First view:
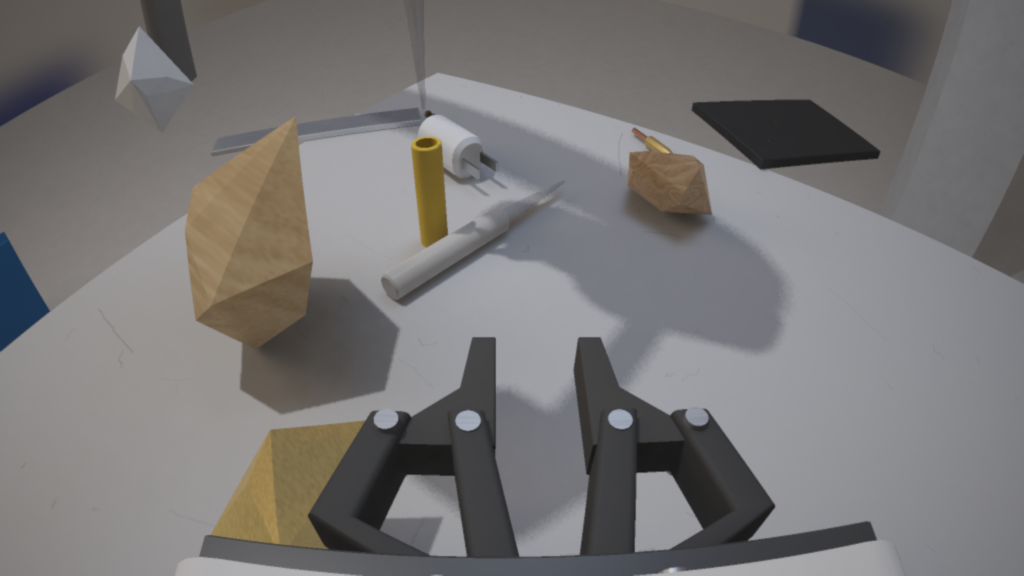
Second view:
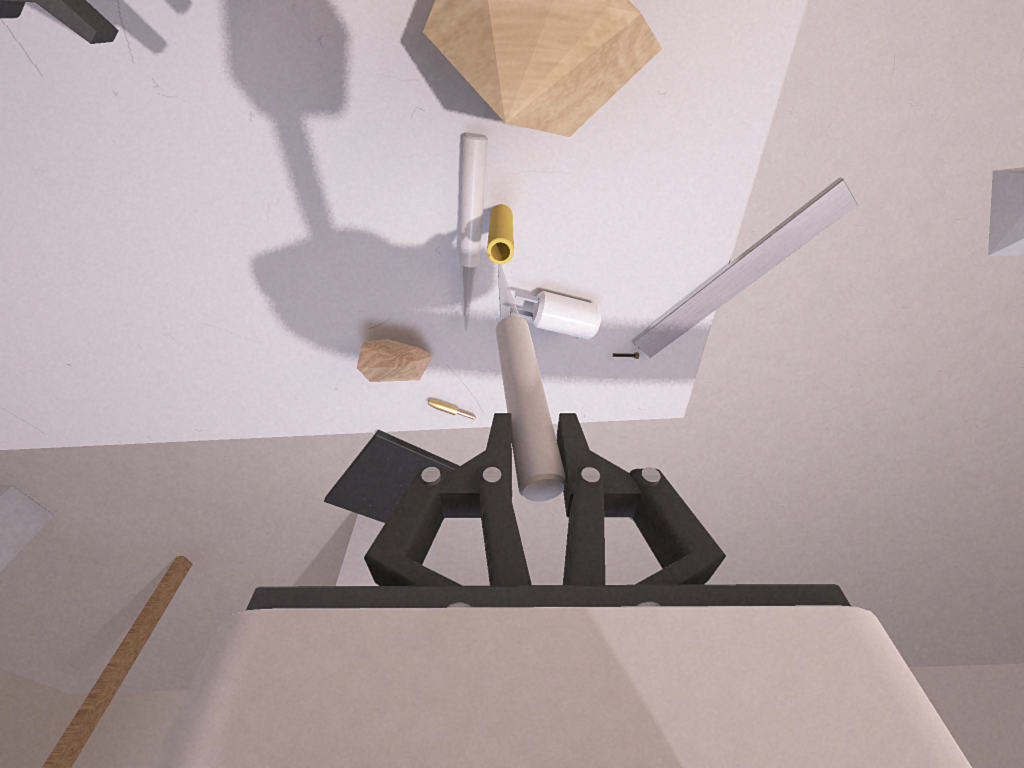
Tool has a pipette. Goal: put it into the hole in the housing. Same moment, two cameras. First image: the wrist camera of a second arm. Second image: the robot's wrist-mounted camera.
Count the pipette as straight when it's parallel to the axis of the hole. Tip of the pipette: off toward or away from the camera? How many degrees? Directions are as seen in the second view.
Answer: Toward, 4°

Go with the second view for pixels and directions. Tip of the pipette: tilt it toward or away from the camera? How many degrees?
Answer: Away, 4°

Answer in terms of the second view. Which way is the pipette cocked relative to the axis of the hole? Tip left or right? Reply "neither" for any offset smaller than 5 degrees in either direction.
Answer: Left

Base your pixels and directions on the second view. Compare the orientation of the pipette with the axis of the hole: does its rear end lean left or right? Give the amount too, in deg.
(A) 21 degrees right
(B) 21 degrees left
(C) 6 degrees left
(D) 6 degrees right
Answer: D

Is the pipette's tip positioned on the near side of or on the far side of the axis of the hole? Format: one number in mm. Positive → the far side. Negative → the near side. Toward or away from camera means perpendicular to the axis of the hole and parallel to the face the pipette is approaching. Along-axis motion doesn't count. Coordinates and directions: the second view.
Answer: -0.2
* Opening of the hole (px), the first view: (426,142)
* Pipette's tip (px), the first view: (423,108)
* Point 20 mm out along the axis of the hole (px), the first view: (423,102)
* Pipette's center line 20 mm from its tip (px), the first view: (419,64)
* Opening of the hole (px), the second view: (500,251)
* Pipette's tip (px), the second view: (499,265)
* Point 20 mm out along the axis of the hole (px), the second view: (500,268)
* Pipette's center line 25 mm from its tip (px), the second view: (504,293)
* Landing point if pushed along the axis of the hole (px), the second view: (499,251)
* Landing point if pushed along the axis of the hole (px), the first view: (426,143)
